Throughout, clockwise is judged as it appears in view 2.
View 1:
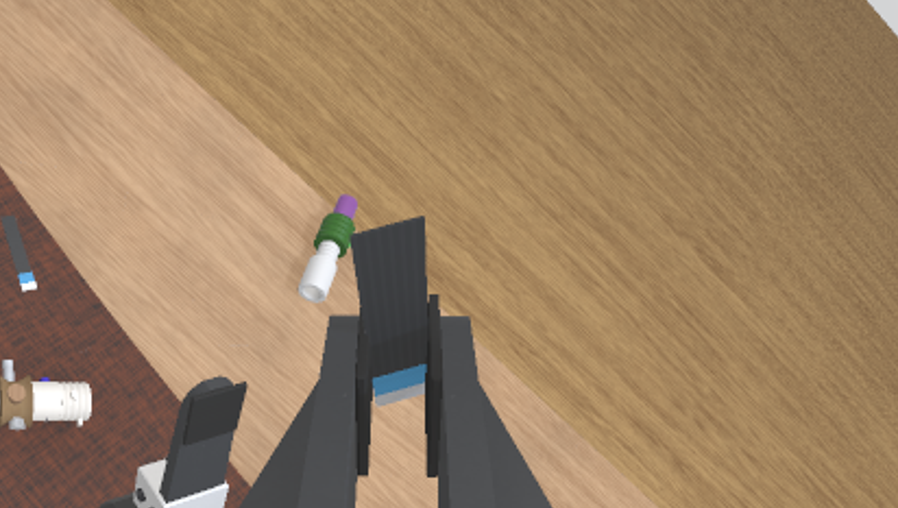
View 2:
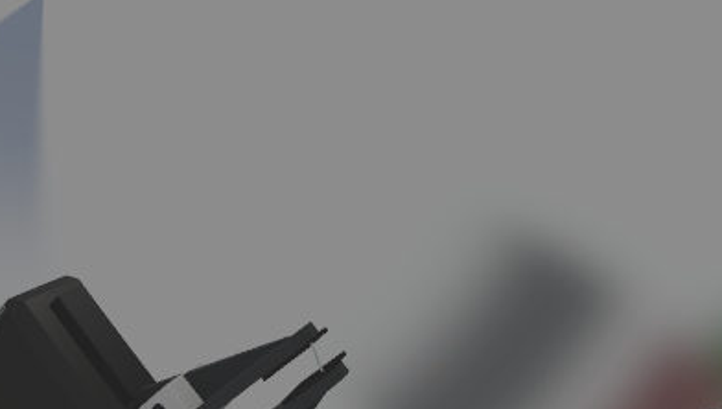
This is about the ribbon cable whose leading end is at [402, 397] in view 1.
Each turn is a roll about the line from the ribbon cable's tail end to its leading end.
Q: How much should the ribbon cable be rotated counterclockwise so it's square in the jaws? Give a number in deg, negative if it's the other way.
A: +17
